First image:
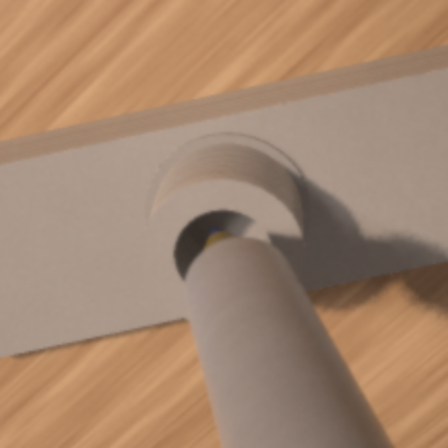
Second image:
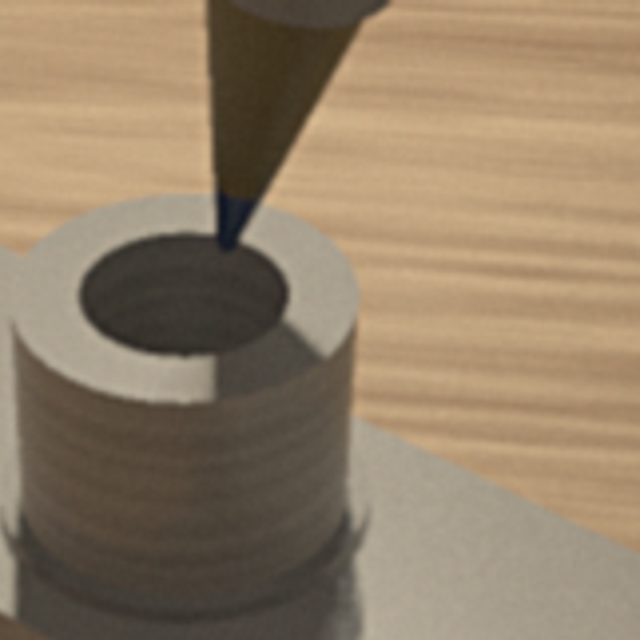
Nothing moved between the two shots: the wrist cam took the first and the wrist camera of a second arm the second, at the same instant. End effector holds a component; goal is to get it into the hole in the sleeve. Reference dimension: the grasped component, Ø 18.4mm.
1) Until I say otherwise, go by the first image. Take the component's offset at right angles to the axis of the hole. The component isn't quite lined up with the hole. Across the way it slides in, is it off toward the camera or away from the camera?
toward

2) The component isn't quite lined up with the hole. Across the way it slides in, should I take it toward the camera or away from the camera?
away

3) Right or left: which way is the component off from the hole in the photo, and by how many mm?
Left, 2 mm

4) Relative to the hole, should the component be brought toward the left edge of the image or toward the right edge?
It should be brought toward the right edge.

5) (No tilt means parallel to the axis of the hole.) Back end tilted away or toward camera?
toward

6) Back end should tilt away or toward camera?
away

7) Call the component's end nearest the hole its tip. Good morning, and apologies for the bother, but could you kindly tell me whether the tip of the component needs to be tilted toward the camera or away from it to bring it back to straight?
Toward

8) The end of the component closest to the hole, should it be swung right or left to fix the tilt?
It should be swung right.

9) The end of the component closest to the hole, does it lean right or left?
It leans left.

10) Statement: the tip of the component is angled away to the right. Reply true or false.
false
